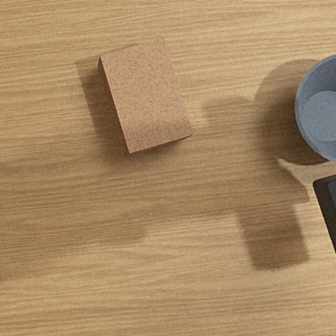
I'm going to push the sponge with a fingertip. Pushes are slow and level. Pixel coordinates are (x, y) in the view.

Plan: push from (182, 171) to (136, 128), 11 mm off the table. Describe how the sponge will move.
It slides, and turns clockwise by about 10° (seen from above).
